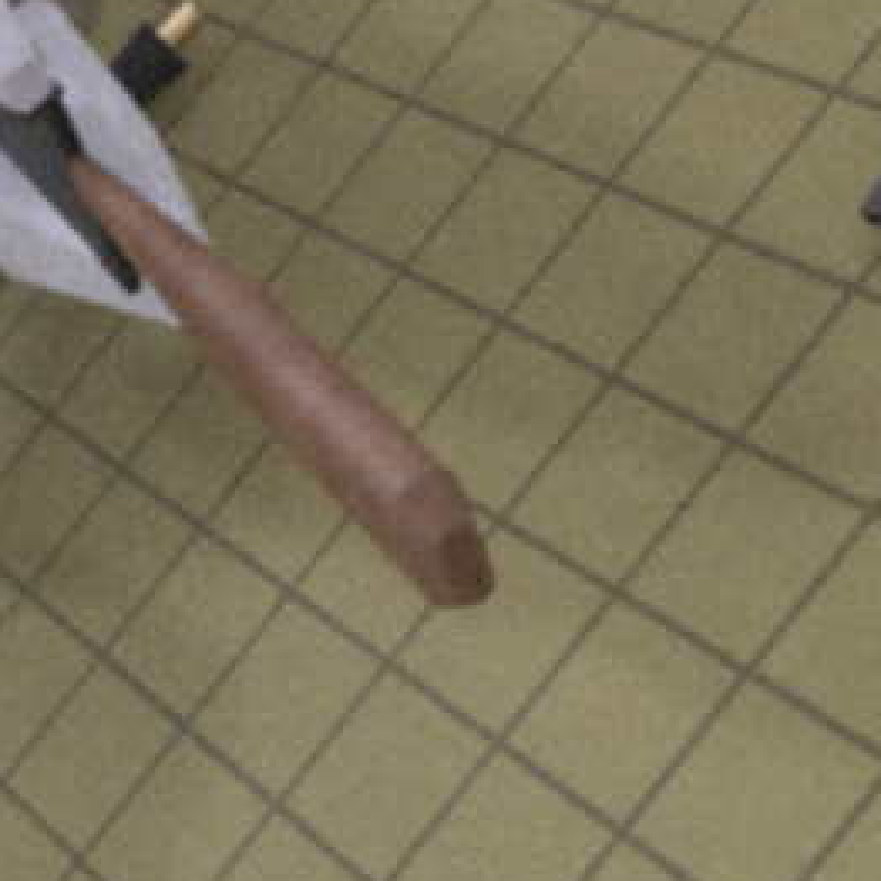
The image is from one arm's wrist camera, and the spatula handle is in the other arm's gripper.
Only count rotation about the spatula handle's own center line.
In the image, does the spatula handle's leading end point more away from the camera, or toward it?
Toward

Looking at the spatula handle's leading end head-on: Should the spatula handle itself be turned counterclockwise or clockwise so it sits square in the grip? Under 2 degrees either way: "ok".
Counterclockwise
